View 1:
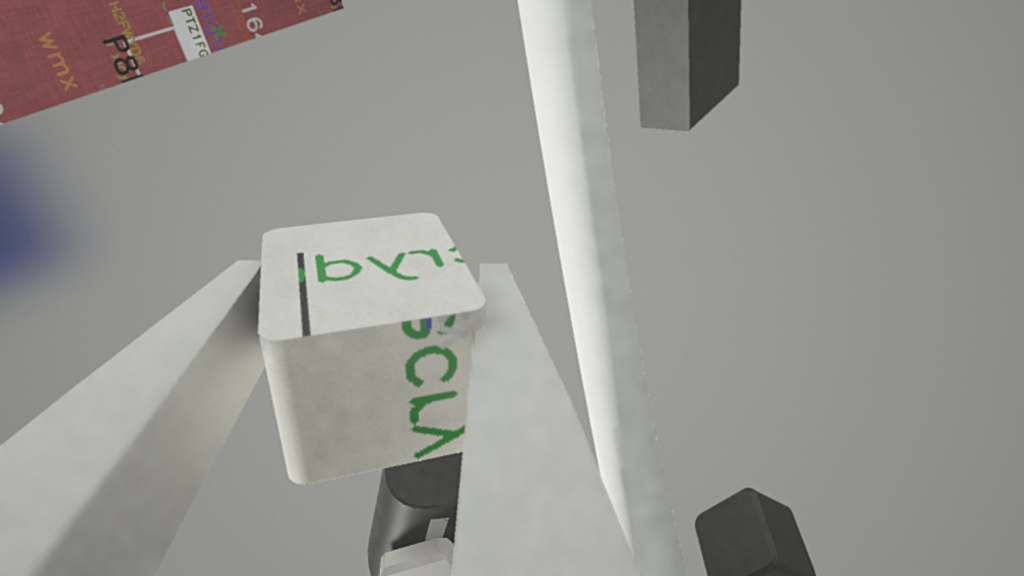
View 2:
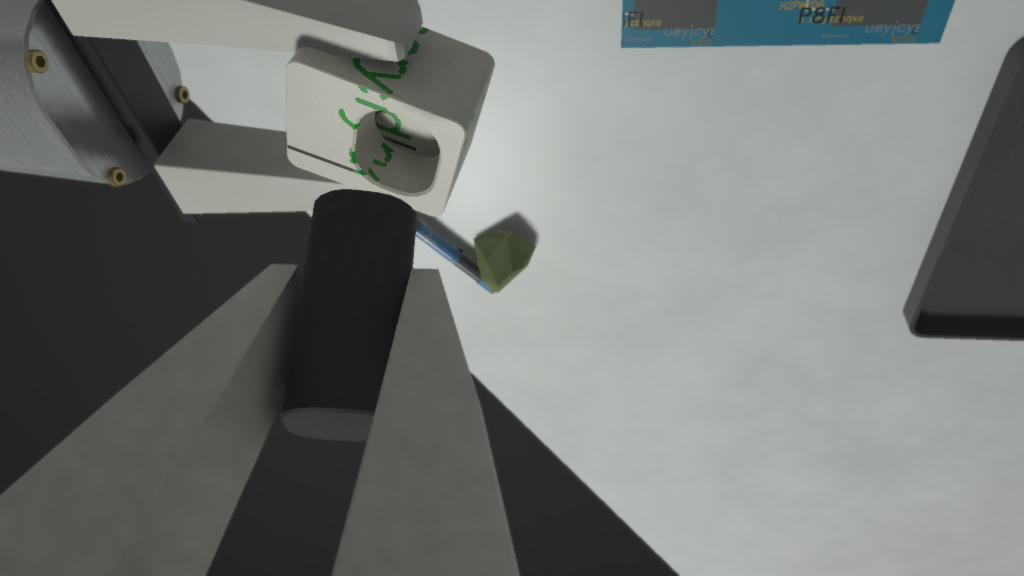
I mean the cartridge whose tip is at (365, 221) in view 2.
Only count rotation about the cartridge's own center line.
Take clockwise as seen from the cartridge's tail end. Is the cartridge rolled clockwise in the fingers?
Yes
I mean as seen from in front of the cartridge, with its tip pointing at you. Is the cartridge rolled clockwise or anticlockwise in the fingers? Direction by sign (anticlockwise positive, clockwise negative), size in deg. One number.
10
